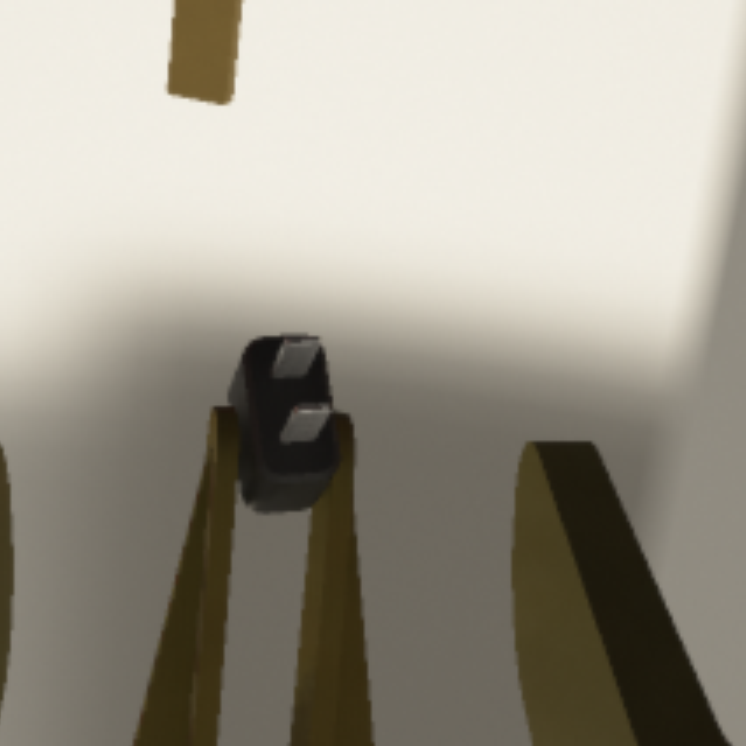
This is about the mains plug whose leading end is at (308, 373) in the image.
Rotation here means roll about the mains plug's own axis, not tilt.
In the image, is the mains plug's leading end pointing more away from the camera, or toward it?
toward
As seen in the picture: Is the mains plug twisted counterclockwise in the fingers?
yes
